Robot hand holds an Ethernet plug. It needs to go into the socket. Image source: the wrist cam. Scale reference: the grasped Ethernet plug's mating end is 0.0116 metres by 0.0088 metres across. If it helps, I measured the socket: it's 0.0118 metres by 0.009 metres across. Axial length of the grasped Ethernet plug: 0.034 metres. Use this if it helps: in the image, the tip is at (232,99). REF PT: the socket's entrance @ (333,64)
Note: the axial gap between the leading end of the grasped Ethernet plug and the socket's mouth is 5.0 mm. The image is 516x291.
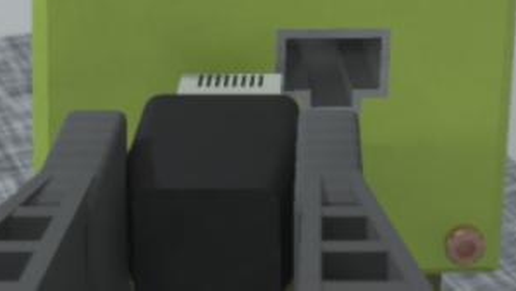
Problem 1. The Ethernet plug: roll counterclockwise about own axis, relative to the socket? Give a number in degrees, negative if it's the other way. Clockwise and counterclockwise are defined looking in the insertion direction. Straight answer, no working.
2.0

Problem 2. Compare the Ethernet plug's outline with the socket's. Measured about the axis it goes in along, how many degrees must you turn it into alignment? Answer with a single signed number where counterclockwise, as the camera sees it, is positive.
-2.0 degrees

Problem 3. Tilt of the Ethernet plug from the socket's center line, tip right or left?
Right

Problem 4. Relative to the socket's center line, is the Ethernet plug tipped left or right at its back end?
Left

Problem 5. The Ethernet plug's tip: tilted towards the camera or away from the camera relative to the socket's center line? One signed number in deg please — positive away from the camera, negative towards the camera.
2.8
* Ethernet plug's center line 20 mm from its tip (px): (219,177)
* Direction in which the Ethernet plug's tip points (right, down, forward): [0.00, -0.19, 0.98]
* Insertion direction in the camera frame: [-0.12, -0.21, 0.97]
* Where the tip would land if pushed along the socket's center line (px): (230,82)
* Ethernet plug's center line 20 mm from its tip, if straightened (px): (242,181)
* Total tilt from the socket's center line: 6.9 degrees
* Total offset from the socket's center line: 13 mm
